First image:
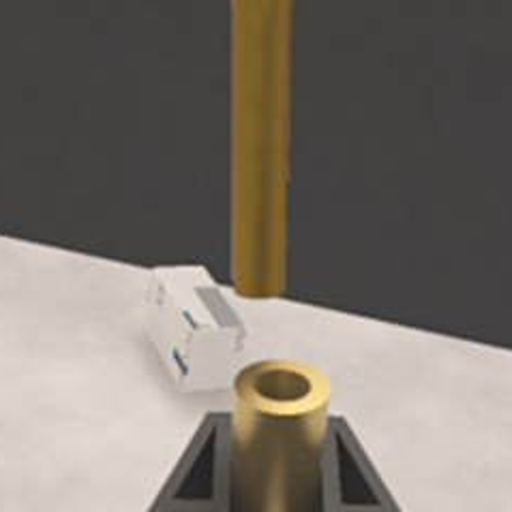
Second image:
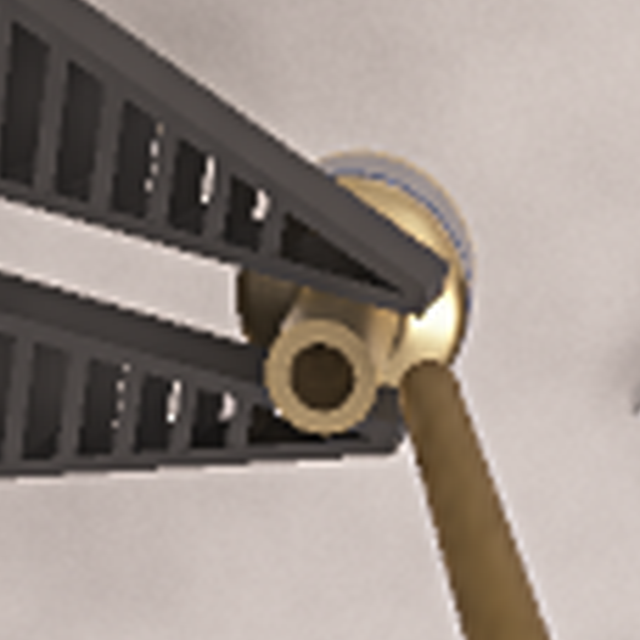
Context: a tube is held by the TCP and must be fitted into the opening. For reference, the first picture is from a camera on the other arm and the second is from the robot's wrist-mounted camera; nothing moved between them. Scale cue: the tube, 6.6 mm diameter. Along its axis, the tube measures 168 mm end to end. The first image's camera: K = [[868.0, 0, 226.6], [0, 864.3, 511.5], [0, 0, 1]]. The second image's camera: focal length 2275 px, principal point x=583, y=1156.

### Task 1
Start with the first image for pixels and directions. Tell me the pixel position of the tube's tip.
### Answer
x=258, y=290

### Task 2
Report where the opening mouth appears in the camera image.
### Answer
x=282, y=385

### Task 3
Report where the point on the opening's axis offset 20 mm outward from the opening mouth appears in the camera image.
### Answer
x=294, y=230

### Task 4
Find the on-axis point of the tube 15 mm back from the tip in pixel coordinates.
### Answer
x=260, y=168

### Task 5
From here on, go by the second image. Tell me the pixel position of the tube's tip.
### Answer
x=428, y=391

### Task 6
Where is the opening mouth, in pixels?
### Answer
x=321, y=377

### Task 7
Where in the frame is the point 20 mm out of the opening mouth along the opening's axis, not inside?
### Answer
x=301, y=427

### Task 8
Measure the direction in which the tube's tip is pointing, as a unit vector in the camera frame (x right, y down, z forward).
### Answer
[-0.14, -0.54, 0.83]

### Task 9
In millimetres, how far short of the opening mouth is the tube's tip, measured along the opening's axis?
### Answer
7 mm

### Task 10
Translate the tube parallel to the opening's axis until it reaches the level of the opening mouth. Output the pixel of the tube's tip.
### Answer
x=432, y=375

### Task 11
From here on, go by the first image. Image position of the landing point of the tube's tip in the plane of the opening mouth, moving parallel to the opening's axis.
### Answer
x=256, y=335

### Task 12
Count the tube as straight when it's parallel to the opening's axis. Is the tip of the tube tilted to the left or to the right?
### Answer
The tip is tilted to the right.

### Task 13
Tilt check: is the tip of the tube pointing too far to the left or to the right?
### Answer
right

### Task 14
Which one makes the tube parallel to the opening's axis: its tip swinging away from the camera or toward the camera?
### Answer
Away

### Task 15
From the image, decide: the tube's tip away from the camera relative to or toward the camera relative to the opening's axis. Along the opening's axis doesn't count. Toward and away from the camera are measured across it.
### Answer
Away

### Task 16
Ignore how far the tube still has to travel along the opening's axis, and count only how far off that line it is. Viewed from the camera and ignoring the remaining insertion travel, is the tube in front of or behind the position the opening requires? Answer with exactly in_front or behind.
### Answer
behind

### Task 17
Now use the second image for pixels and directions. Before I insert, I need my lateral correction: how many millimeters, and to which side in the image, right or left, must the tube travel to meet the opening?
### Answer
12 mm, left

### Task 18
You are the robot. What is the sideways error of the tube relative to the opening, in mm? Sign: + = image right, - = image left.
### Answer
+12 mm

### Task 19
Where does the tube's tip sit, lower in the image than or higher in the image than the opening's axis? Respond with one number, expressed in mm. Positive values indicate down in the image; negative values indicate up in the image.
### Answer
0
